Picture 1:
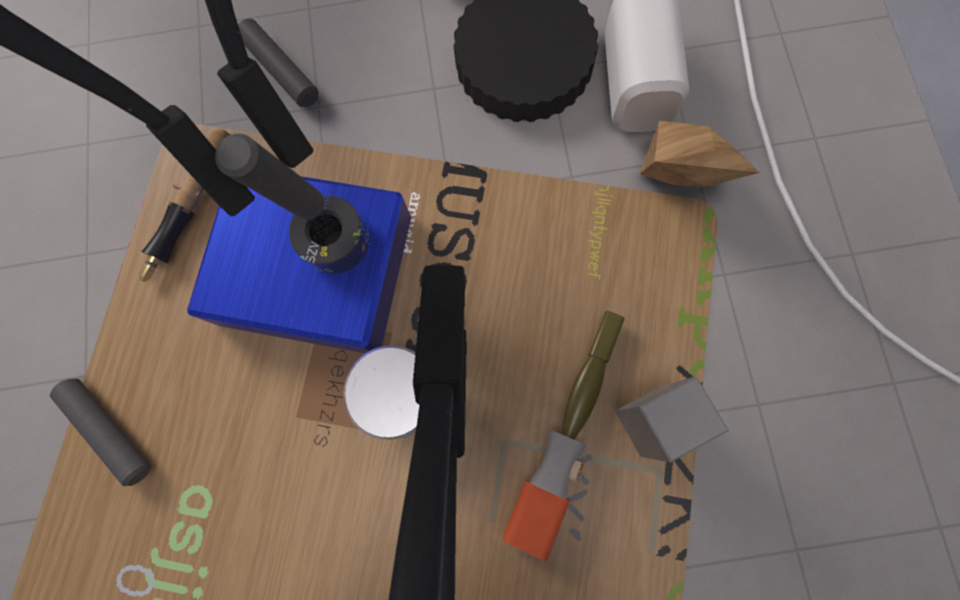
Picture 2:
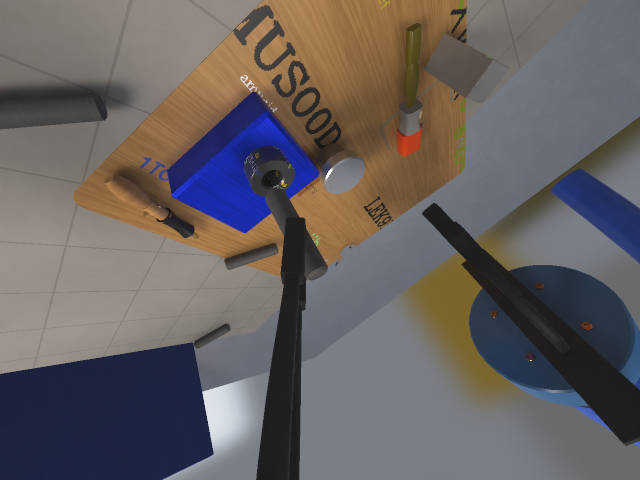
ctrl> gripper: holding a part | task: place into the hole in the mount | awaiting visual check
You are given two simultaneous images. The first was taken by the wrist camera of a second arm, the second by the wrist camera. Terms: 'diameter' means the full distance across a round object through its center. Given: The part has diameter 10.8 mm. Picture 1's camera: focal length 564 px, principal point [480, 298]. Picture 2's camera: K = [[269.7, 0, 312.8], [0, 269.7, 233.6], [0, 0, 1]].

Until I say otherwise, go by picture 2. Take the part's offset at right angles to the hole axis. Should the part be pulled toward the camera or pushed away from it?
pushed
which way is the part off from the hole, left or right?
left
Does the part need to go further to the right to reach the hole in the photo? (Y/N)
Y
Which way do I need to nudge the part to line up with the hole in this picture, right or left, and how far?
Right, 3.0 mm
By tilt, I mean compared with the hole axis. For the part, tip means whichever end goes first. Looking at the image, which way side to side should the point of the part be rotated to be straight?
Right
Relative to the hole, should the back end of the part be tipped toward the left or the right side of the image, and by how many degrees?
Toward the left side, 2 degrees
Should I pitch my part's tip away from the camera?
Yes.
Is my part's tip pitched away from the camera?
No.
